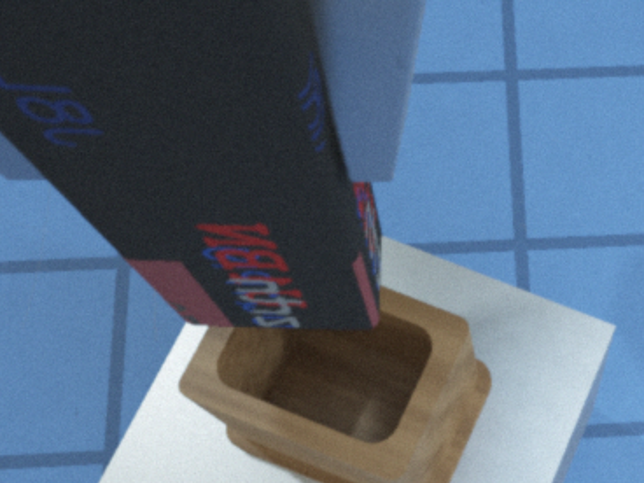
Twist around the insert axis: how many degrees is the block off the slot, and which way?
22.6°, counterclockwise

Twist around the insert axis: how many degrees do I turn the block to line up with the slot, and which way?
22.6°, clockwise

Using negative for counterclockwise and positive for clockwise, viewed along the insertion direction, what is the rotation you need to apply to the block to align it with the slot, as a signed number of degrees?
+22.6°

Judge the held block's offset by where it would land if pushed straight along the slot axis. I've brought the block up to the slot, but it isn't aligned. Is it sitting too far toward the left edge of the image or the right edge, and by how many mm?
The left edge, 2 mm

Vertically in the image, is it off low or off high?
High

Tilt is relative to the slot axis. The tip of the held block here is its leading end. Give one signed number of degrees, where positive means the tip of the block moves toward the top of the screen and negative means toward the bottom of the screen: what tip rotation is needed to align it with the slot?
-2.0

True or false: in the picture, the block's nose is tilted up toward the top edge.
True

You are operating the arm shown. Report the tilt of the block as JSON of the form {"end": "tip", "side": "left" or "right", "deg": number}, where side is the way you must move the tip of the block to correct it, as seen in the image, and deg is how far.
{"end": "tip", "side": "right", "deg": 4.6}

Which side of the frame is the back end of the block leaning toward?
Right

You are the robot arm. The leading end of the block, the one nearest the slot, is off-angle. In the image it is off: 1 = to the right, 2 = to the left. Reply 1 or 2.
2
